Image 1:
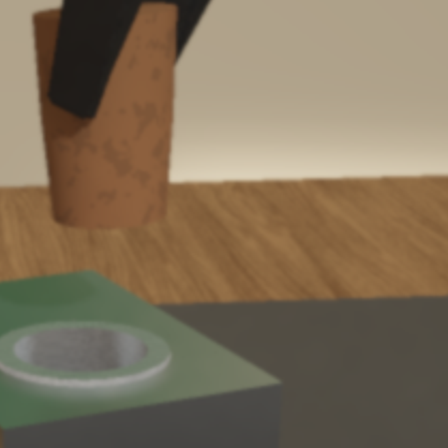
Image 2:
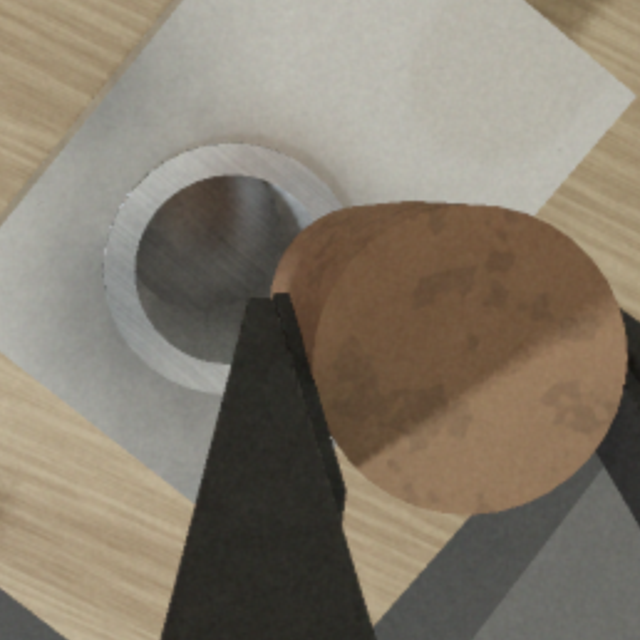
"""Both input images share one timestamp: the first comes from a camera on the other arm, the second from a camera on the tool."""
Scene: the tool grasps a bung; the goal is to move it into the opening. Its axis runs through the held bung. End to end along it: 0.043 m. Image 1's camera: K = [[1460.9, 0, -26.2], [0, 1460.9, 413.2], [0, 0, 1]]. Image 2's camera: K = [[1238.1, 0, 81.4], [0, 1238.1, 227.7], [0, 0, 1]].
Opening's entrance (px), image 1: (80, 348)
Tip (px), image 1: (109, 215)
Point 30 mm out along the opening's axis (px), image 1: (81, 212)
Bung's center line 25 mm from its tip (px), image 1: (106, 99)
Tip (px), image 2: (365, 299)
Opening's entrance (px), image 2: (230, 270)
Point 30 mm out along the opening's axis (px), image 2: (258, 308)
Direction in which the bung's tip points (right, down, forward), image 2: [0.00, -0.08, 1.00]
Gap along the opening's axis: 26.0 mm
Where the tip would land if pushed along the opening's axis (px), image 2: (326, 268)
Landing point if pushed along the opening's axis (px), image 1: (107, 329)
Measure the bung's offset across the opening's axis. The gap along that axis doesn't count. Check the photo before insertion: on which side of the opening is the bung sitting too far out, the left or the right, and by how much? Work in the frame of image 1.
The right, 5.9 mm
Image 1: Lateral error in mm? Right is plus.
5.9 mm
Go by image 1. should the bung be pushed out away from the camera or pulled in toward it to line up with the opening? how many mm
pulled in toward the camera, 13.2 mm
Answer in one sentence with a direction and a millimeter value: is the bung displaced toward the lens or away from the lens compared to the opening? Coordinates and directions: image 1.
It is displaced 13.2 mm away from the lens.
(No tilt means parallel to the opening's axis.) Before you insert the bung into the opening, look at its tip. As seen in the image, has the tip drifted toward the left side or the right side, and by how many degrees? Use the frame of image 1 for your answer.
The right side, 2 degrees
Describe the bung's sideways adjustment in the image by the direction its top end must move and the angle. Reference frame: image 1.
Right, 2°
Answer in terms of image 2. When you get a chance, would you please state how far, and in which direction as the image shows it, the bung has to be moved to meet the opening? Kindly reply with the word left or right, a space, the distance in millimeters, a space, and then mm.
left 14.4 mm
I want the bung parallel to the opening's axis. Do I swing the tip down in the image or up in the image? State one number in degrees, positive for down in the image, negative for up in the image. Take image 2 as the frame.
-3
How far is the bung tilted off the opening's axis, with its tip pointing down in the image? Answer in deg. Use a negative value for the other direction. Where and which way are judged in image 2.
3
